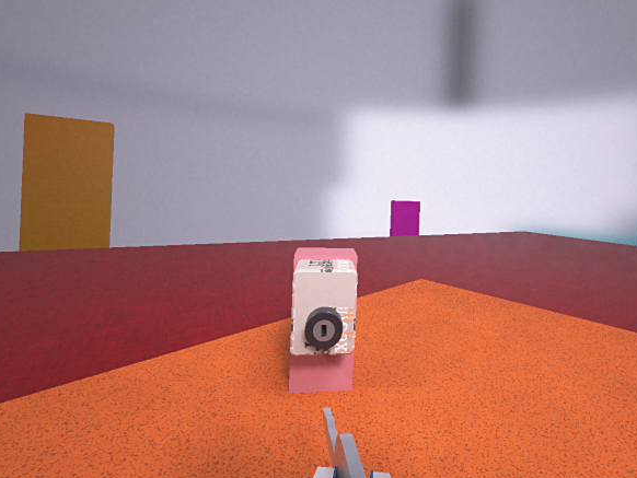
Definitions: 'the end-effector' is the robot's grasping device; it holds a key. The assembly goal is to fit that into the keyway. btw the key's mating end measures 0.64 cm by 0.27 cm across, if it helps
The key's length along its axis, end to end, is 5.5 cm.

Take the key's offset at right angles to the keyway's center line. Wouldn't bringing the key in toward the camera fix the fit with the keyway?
Yes
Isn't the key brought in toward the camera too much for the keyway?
No
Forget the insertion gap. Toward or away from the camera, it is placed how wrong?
Too far away from the camera
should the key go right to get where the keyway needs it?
no
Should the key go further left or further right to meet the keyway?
left
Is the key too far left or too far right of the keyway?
right
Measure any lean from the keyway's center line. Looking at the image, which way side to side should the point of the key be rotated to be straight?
Right
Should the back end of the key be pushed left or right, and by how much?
Left, 8.4°
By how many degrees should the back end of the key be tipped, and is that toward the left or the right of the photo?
8.4°, toward the left.
